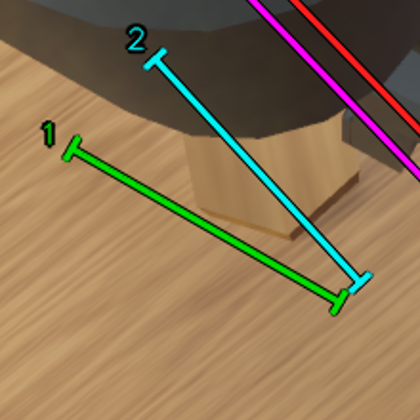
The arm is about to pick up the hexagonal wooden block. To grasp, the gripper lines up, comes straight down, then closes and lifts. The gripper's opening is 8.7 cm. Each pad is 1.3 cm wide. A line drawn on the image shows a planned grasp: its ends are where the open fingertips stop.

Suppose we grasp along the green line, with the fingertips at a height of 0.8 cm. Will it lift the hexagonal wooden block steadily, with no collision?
No
